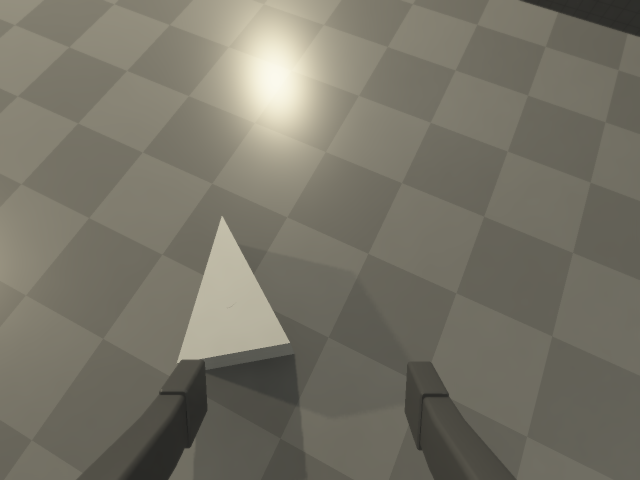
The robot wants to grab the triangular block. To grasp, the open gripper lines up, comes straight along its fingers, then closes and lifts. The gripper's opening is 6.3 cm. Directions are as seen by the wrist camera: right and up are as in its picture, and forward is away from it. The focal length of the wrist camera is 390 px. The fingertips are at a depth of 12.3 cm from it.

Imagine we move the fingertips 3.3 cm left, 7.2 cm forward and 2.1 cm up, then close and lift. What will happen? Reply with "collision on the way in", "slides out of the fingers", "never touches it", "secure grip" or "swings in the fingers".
secure grip

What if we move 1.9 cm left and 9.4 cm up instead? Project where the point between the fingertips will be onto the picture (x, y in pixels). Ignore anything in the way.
(246, 91)

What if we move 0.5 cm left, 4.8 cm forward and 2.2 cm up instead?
(297, 296)

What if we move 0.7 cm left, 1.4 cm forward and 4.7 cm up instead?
(288, 239)

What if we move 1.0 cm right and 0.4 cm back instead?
(337, 391)
